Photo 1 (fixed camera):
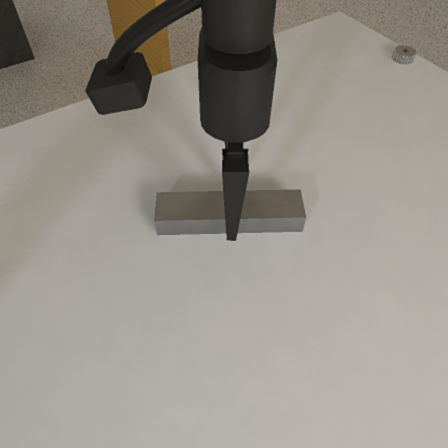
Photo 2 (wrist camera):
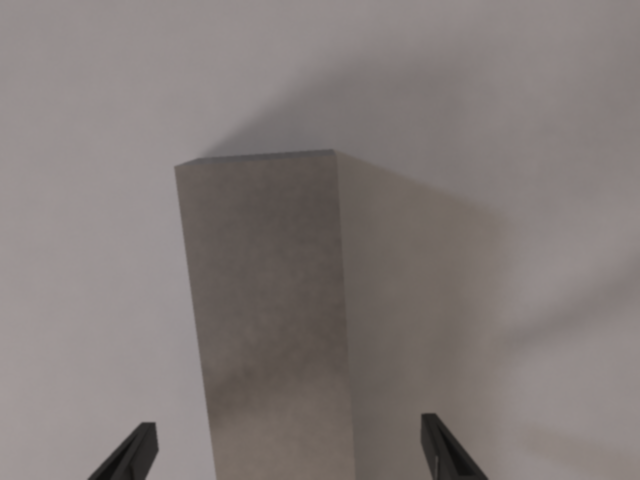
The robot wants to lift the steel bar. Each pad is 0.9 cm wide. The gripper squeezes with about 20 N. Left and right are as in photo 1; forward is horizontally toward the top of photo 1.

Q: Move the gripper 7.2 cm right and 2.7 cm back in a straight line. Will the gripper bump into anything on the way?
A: Yes
